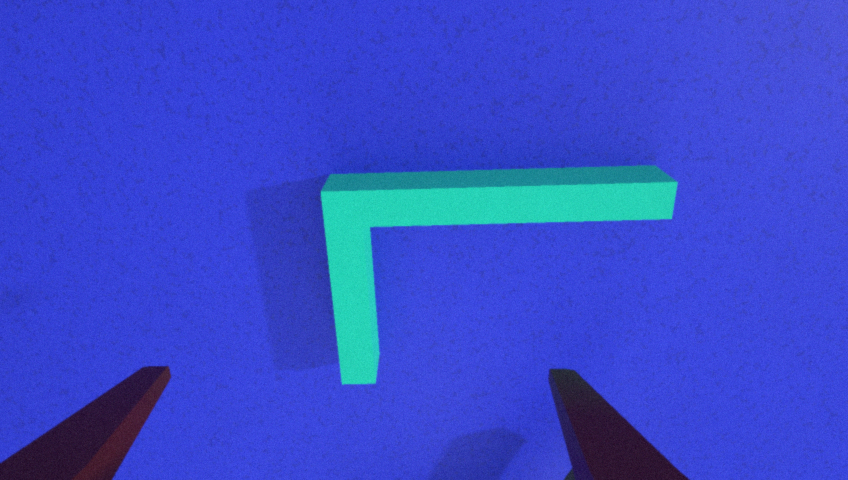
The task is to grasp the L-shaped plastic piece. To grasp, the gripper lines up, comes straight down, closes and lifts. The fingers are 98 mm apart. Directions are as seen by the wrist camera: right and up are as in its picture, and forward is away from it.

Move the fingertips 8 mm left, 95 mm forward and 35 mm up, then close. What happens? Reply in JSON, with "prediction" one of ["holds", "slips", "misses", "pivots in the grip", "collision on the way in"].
{"prediction": "misses"}
